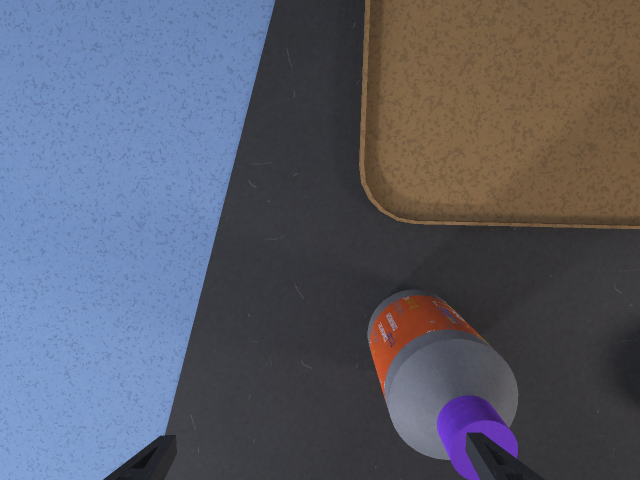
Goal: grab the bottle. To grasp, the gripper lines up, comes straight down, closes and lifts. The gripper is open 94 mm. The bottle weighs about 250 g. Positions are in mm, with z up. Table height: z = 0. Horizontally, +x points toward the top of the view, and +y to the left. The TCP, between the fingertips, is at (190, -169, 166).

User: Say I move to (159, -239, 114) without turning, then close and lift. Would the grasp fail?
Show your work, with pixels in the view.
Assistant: Open fingertips: (371, 437) and (576, 435)
Their height above the table: 114 mm
Way in: clear.
The fingers overlap it by 18 mm from their tips.
Width at the pads: 27 mm
Once gripped, the pads press on it about 10° from head-on.
Weight: about 250 g
Center of mass: (432, 366), 5 mm horizontally from the middle of where it's gripped
The pads can hold that.
Answer: No.

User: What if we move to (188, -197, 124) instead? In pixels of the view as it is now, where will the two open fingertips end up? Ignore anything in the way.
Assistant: (275, 386) and (497, 385)

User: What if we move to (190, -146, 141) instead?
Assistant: (139, 405) and (384, 403)

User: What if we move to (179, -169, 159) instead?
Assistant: (184, 463) and (457, 460)

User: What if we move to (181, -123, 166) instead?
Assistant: (38, 472) and (325, 469)

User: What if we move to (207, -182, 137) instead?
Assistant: (233, 358) and (477, 356)

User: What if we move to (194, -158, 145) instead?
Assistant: (167, 401) and (419, 399)
